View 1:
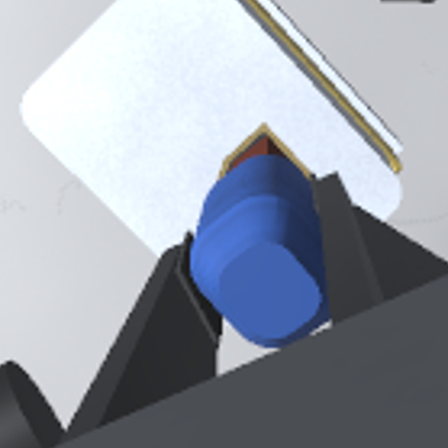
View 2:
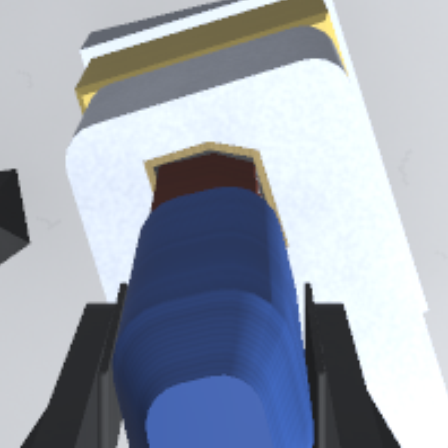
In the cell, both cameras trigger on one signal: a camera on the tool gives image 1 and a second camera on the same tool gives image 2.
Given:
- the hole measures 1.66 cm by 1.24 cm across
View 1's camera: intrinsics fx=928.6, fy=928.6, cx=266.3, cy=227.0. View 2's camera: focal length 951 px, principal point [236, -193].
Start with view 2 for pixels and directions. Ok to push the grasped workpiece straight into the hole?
No. Twist the grasped workpiece 4 deg counterclockwise, as seen from its back end. Then guide it straight in.
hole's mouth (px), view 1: [271, 194]
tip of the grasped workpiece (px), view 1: [271, 194]
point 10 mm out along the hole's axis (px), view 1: [270, 211]
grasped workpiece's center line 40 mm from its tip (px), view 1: [269, 283]
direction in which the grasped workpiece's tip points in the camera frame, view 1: [0.01, -0.30, 0.95]
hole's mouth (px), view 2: [219, 214]
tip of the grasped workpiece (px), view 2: [219, 215]
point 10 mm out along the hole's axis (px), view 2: [218, 252]
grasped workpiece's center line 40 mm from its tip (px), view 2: [212, 426]
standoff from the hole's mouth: 0.1 mm
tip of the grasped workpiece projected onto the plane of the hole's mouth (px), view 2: [219, 214]
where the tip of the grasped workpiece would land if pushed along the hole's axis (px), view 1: [271, 194]
